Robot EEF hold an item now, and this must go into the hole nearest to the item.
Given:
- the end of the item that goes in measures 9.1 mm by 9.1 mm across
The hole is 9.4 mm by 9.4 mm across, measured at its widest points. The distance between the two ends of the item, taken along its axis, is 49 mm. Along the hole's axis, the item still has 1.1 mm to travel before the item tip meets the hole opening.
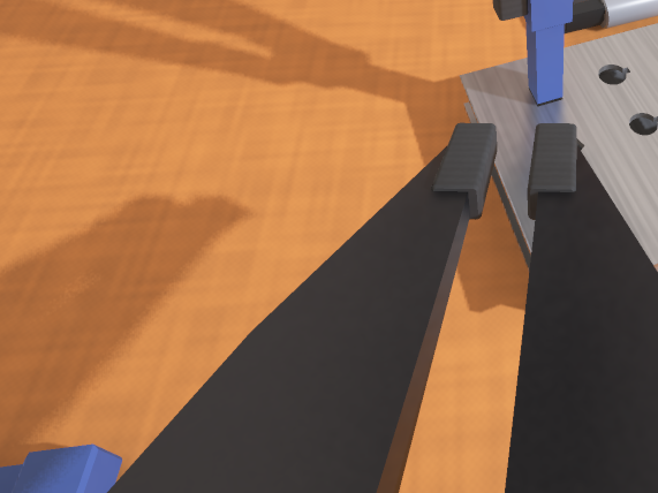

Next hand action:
It's lined up and straight, so guide it straight in.

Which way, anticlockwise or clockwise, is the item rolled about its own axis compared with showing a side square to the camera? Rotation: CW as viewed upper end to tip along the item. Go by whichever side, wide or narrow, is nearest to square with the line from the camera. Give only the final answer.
anticlockwise

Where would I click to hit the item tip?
(545, 91)

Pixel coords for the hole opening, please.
(545, 93)

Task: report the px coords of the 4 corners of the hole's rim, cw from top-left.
(528, 87), (553, 80), (563, 99), (537, 106)

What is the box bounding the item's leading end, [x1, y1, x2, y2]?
[528, 78, 562, 104]

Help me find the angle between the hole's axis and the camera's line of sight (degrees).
42°

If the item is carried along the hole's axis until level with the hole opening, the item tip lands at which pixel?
(545, 93)
